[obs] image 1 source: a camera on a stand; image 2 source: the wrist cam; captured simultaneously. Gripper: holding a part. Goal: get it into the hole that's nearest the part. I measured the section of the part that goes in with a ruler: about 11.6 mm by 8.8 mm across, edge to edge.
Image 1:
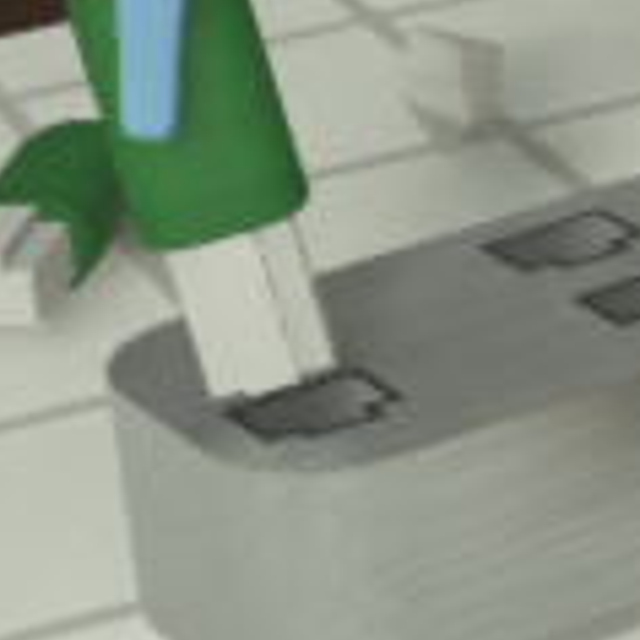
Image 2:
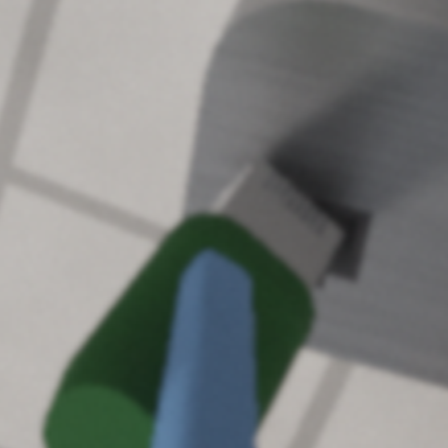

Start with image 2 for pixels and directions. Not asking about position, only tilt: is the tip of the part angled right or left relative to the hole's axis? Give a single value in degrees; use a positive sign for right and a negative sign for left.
6
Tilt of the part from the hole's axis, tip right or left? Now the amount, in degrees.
6° right
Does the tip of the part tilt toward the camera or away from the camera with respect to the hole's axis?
away
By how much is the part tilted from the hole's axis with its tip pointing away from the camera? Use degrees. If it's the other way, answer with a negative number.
10
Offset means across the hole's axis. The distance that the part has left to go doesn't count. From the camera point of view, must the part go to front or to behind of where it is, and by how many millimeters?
To behind, 4 mm
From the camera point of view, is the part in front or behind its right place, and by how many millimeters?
In front, 4 mm
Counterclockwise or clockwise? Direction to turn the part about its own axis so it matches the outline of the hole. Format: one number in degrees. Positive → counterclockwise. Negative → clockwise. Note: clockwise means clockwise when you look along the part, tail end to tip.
27
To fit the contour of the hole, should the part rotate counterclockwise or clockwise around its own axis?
counterclockwise
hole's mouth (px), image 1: (312, 405)
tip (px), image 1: (274, 373)
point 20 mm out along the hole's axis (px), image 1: (285, 205)
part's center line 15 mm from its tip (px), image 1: (227, 223)
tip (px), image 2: (282, 213)
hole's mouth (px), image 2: (297, 230)
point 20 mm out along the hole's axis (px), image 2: (251, 363)
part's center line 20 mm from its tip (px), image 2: (219, 311)
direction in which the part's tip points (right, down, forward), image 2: [0.26, -0.28, 0.93]
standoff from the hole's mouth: 3 mm
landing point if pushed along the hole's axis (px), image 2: (287, 198)
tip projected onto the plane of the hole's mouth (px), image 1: (278, 398)
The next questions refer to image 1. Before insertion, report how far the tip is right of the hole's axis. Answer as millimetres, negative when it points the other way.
-3
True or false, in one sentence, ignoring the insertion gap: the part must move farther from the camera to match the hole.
False, it must not move farther from the camera.
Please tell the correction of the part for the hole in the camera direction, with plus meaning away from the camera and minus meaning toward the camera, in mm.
-3 mm
